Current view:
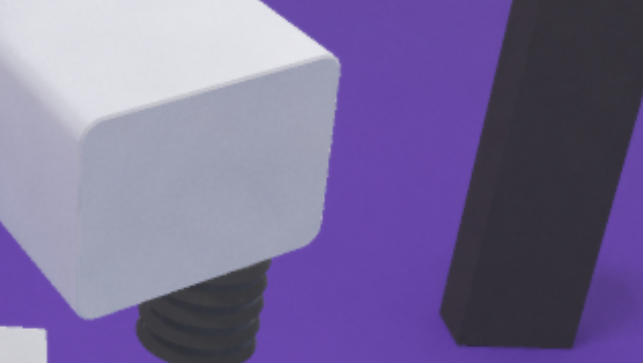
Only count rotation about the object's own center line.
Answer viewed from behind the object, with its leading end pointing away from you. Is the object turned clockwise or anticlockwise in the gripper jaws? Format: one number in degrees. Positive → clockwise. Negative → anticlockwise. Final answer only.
11

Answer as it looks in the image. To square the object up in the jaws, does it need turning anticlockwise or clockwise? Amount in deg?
clockwise, 11°
